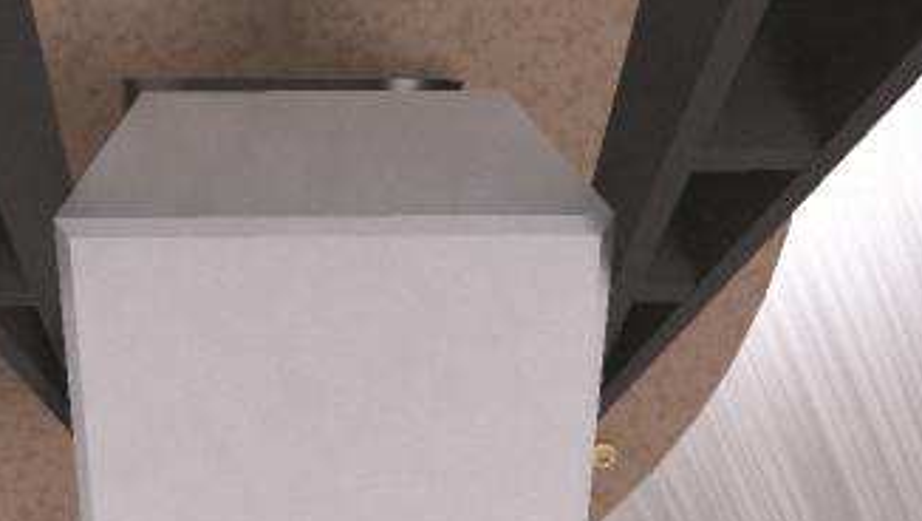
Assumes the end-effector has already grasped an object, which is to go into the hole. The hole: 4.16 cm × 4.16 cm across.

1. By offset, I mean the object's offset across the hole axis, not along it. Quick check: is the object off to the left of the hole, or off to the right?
It's off to the right.
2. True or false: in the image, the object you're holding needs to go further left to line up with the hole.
True
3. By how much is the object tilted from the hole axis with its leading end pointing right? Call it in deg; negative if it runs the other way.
1.8
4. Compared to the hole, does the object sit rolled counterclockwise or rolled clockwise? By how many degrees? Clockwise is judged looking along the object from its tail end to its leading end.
1.0 deg counterclockwise
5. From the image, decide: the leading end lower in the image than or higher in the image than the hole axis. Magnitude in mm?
0 mm
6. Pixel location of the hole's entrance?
(292, 252)
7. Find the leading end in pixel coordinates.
(323, 271)
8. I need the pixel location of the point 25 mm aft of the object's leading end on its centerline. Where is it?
(326, 328)
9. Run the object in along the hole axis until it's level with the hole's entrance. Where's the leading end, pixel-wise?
(319, 250)
